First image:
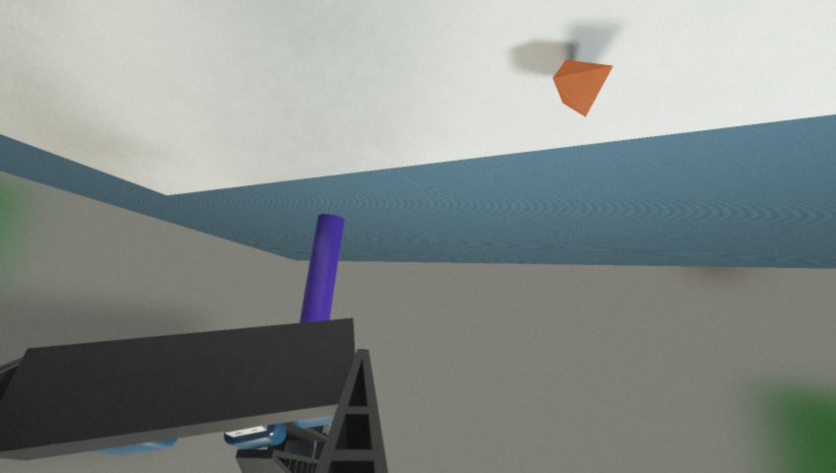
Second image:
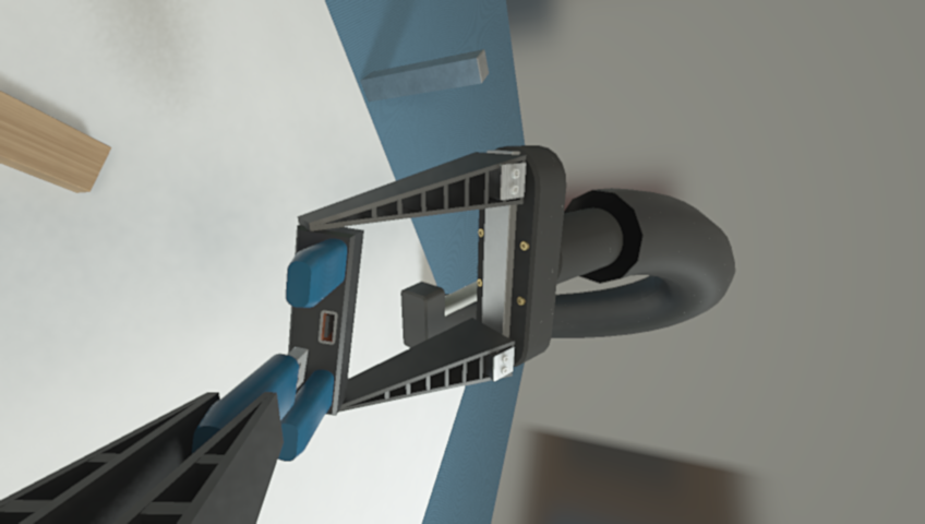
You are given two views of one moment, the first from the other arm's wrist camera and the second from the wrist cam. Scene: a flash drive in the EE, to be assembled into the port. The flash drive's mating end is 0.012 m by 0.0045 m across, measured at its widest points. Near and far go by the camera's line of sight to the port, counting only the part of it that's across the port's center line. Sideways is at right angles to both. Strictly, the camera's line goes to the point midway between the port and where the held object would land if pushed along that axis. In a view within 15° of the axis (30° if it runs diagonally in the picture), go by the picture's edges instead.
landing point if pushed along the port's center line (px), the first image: (217, 407)
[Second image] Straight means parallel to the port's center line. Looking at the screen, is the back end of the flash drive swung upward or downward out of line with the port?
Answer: upward
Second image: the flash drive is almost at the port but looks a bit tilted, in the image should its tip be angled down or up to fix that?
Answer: its tip should be angled up.
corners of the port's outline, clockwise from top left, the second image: (323, 312), (335, 314), (332, 342), (320, 340)
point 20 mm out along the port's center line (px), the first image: (230, 419)
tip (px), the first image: (243, 422)
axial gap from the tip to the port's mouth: 28.0 mm
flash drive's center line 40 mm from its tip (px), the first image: (263, 435)
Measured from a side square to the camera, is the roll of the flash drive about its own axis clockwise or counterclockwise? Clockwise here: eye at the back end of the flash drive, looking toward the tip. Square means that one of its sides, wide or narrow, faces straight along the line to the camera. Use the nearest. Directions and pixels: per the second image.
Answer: counterclockwise
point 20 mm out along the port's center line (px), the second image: (308, 348)
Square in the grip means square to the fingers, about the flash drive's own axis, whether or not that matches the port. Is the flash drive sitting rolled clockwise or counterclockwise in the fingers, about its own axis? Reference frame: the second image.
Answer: clockwise
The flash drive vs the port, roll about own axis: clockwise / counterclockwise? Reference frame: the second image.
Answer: clockwise
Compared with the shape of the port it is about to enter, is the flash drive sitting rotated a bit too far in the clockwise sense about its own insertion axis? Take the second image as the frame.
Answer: Yes
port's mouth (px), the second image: (328, 327)
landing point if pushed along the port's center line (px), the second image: (327, 331)
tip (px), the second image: (299, 364)
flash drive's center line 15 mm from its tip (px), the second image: (277, 386)
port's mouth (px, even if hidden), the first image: (210, 408)
